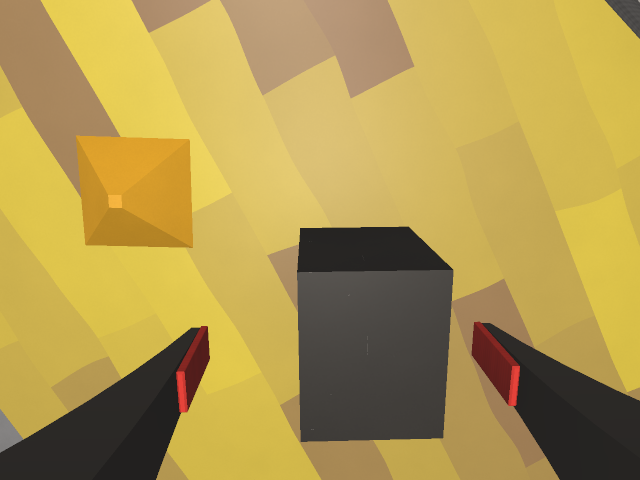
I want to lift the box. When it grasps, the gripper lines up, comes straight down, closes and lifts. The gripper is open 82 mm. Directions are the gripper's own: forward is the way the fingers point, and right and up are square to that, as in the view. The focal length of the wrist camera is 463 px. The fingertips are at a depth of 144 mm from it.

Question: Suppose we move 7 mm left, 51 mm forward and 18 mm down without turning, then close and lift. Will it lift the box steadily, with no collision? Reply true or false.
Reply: false

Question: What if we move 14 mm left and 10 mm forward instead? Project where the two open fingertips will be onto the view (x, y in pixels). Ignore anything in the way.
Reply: [172, 329] and [419, 325]

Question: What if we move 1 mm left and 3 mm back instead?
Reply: [205, 347] and [474, 343]

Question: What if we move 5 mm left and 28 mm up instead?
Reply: [186, 254] and [462, 251]
